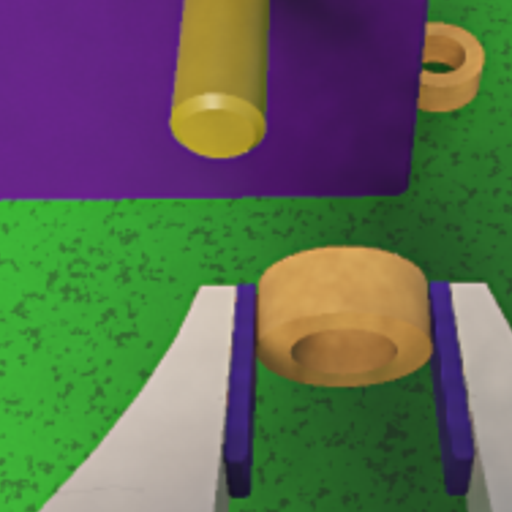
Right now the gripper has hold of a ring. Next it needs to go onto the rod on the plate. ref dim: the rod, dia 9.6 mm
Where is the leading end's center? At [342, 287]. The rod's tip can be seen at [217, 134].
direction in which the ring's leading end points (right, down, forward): [0.00, -0.83, 0.56]
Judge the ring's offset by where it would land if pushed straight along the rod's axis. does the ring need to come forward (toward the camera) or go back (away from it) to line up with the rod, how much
forward, 12 mm
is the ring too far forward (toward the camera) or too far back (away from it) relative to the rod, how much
too far back, 12 mm
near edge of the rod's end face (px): [216, 108]
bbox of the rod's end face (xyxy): [180, 108, 255, 157]
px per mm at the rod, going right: 10.0
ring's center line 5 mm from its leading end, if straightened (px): [343, 329]
